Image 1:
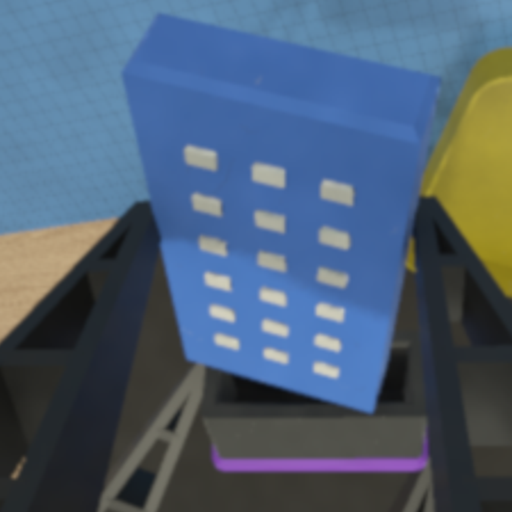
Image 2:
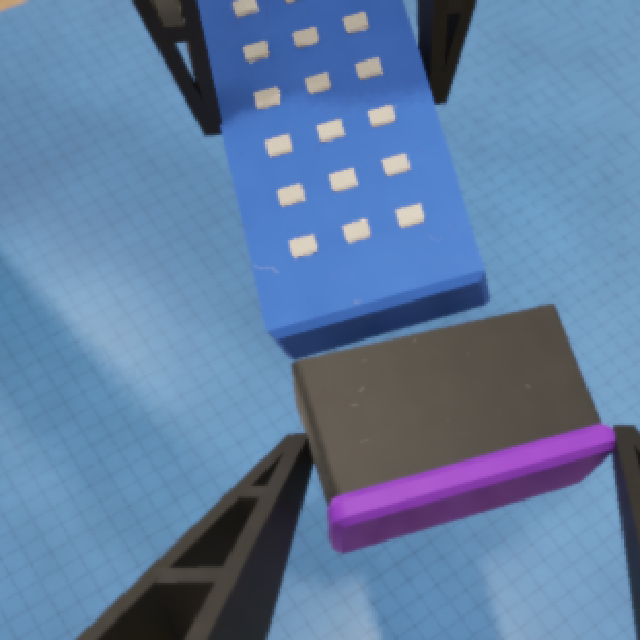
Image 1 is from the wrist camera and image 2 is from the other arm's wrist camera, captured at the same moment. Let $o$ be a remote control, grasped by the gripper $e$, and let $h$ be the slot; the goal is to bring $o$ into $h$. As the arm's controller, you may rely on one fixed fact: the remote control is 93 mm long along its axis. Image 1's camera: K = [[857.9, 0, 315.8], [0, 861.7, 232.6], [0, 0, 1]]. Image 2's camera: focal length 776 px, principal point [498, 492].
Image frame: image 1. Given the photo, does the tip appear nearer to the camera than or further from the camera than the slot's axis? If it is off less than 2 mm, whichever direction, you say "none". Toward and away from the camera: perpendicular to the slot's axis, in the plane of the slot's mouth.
none
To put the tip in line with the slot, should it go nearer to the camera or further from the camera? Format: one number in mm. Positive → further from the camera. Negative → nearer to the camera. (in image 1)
1
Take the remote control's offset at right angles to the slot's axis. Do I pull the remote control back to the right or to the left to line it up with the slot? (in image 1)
right
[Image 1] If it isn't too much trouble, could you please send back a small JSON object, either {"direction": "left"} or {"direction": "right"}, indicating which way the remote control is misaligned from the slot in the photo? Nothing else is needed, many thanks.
{"direction": "left"}
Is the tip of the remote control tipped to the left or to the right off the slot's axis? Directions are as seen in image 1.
left
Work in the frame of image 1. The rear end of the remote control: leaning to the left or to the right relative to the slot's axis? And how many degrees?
right, 4.1°
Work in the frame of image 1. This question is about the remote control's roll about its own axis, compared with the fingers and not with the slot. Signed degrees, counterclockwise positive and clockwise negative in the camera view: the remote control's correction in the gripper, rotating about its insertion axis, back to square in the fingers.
15.9°
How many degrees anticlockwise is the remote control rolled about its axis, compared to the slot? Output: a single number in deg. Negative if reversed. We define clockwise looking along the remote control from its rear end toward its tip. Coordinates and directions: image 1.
-16.0
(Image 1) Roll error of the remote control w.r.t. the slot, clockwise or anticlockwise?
clockwise
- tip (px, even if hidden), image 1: [287, 363]
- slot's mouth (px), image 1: [314, 373]
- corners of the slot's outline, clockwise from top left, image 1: [223, 347], [407, 345], [410, 401], [218, 402]
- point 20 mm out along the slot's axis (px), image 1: [309, 333]
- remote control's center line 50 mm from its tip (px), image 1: [284, 239]
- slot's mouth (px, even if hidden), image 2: [424, 356]
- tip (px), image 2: [384, 321]
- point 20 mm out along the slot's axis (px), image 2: [394, 272]
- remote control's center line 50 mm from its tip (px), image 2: [330, 117]
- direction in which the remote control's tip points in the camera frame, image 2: [0.27, 0.94, -0.23]
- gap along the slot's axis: 9 mm
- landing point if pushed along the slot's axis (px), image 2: [397, 359]
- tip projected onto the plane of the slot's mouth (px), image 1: [290, 379]
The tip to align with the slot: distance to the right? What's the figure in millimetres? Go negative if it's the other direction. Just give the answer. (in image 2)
5
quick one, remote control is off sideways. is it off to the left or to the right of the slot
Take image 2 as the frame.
to the left
